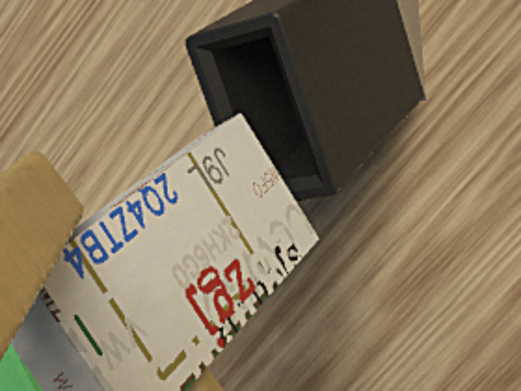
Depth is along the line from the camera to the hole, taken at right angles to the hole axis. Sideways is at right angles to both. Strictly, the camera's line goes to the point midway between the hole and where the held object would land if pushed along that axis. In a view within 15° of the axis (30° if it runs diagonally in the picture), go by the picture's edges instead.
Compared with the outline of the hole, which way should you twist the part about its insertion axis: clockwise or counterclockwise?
Twist it clockwise.
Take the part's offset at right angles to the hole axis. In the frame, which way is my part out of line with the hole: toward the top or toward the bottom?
bottom
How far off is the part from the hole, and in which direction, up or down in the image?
9.4 mm down
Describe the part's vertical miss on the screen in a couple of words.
Too far down
